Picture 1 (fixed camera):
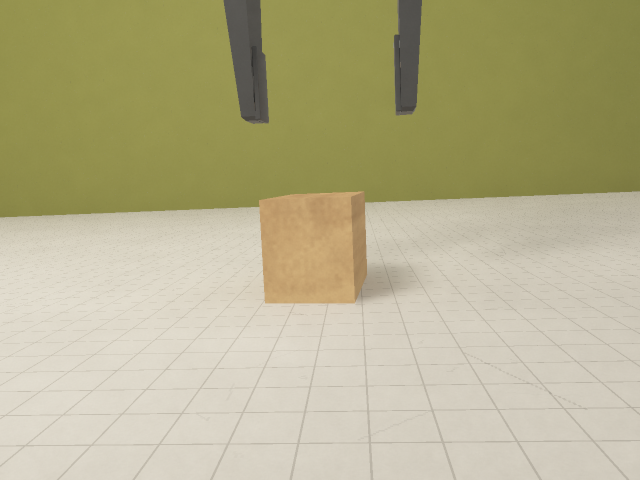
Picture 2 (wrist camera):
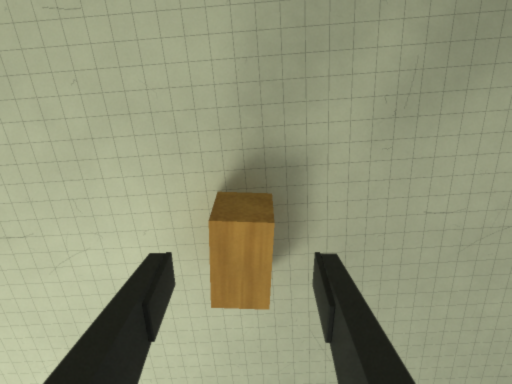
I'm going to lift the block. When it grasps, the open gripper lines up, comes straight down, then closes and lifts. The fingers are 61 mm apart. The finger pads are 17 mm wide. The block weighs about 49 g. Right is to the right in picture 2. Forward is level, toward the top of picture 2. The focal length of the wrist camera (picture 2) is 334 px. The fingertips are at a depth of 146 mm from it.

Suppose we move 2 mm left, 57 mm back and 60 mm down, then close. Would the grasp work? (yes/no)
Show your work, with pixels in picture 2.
Open fingertips: (200, 286) and (291, 286)
Their height above the table: 15 mm
Way in: clear.
The fingers overlap it by 25 mm from their tips.
Width at the pads: 34 mm
Once gripped, the pads press on it head-on.
Weight: about 49 g
Center of mass: (242, 248), 28 mm horizontally from the middle of where it's gripped
The pads can hold that.
Answer: yes

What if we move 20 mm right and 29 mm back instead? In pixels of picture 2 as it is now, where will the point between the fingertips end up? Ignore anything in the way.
(287, 320)

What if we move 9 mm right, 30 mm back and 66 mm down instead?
(262, 246)

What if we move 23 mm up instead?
(240, 304)
